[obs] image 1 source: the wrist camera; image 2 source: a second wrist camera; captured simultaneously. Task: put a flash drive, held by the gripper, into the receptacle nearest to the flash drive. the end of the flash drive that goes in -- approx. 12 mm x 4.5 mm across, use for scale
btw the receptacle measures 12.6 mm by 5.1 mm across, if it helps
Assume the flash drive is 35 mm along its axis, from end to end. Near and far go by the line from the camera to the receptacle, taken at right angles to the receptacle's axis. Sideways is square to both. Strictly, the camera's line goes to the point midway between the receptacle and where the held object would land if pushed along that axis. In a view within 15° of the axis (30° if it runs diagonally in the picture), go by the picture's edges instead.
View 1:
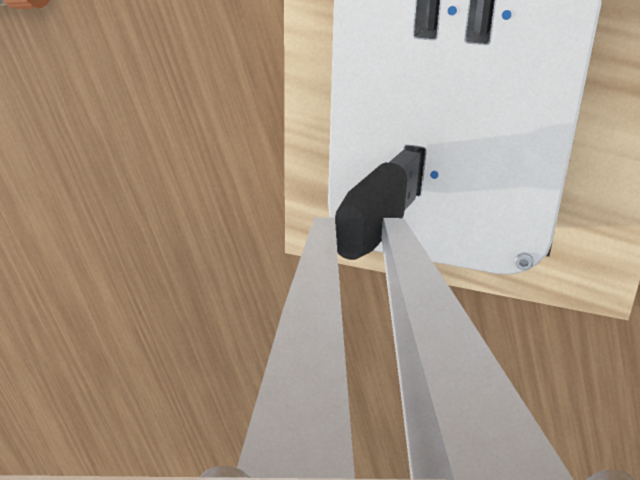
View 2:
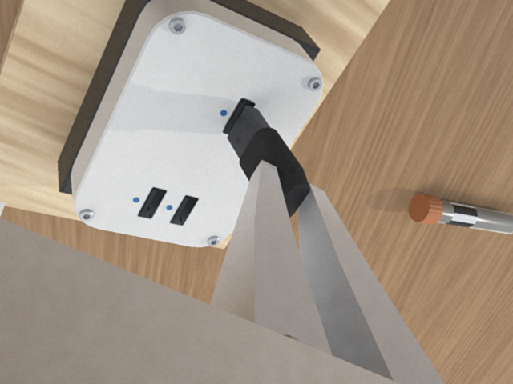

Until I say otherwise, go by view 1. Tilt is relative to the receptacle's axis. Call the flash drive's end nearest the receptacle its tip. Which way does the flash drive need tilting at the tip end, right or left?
Left
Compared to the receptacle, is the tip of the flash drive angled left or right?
Right.
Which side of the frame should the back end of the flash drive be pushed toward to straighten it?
Right
